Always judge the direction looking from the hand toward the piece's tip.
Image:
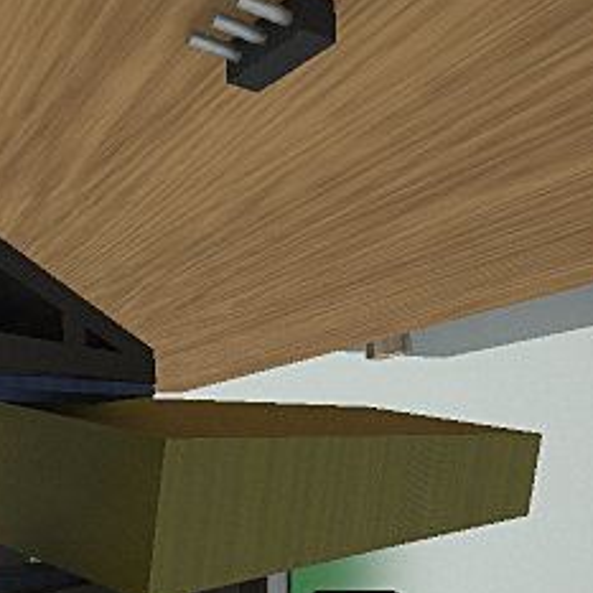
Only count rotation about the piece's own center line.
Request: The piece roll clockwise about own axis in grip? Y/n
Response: yes
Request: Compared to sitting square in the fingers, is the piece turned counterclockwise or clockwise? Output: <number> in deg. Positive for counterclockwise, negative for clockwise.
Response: -13
